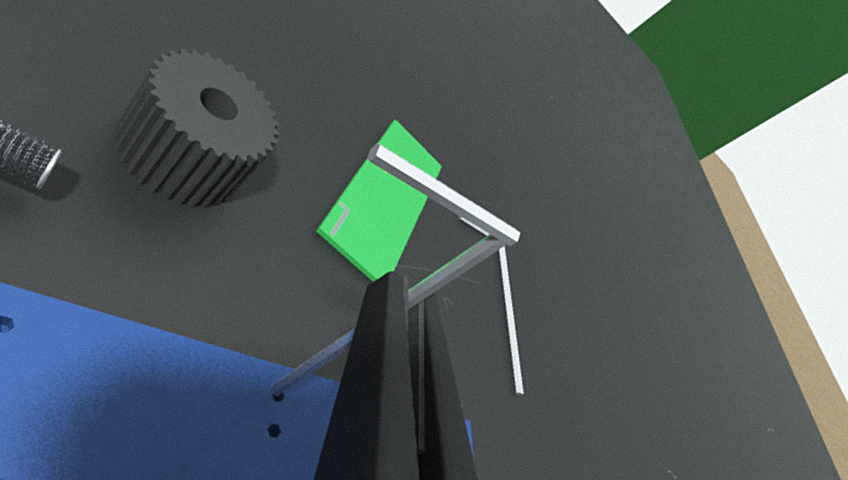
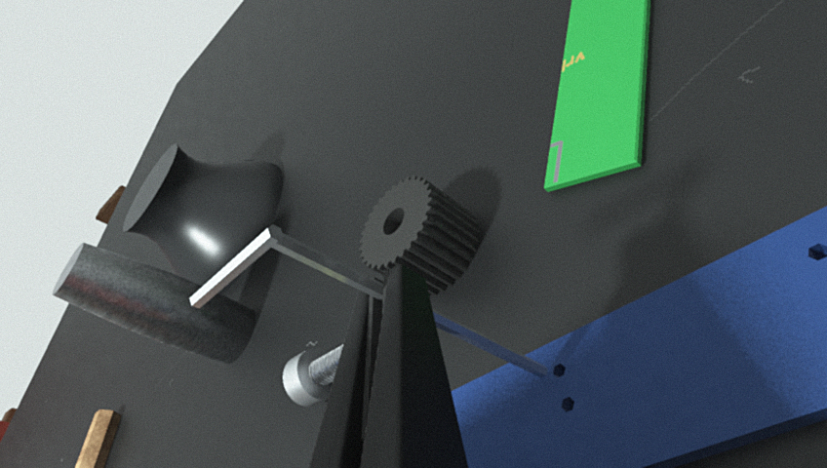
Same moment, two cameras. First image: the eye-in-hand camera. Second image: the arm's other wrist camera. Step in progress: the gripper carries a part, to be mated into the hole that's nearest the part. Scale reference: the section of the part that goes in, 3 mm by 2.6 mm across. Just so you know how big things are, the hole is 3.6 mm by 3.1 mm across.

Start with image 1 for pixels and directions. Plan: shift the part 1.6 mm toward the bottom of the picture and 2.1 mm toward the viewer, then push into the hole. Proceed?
Not yet. That move goes the wrong way. Twist the part 4 deg anticlockwise, as seen from its rear end. Shift the part 1.6 mm toward the bottom of the picture and 2.1 mm away from the viewer. Then push it straight in.
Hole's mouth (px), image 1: (278, 395)
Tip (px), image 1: (274, 390)
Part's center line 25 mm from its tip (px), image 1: (333, 350)
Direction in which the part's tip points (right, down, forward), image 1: [-0.65, 0.49, 0.58]
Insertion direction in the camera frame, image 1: [-0.67, 0.48, 0.56]
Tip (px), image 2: (543, 371)
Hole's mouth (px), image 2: (559, 370)
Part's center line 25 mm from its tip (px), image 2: (472, 336)
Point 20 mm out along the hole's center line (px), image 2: (507, 341)
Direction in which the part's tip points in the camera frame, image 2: [0.73, 0.43, 0.53]
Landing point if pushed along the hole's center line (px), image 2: (550, 375)
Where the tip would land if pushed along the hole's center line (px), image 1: (268, 394)
